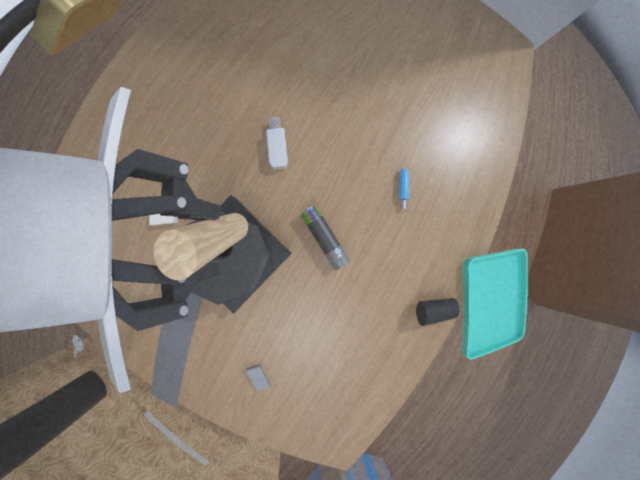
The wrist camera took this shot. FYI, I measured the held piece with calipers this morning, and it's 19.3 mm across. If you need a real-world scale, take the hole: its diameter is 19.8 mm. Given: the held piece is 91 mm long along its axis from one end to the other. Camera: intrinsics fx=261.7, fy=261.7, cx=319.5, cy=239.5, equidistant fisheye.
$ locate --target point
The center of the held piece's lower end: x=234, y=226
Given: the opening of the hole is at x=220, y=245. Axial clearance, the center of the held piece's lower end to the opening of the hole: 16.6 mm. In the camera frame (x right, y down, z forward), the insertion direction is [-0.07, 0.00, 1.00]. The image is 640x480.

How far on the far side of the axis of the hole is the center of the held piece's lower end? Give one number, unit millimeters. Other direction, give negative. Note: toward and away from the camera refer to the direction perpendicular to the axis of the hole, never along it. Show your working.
Tip at x=234, y=226, hole at x=220, y=245
Gap along the axis ≈ 16.6 mm
Pushed straight in, it lands at x=240, y=227
Its miss has a component of 19.5 px towards the camera
Scale that way ≈ 1.23 px/mm
Offset = 19.5 / 1.23 = 15.9 mm
Final answer: -15.9
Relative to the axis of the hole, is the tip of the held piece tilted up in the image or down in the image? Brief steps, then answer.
Tip at x=234, y=226
50 mm back along its center line: x=210, y=238
If it were straight, that would be at x=211, y=222
The difference has a component of 15.9 px down in the image
At about 1.92 px/mm, that's 15.9 / 1.92 = 8.3 mm
Its tail end leans asin(8.3 / 50) = 10° that way, so its tip points up in the image
Final answer: Up
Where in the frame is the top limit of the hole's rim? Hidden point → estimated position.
x=220, y=232
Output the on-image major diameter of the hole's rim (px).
25
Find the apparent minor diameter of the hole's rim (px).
23
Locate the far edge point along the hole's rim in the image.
x=208, y=245
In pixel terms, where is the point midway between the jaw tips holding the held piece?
x=212, y=240
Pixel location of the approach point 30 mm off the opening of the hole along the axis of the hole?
x=206, y=246
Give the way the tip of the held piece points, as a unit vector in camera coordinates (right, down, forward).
[-0.06, -0.16, 0.98]
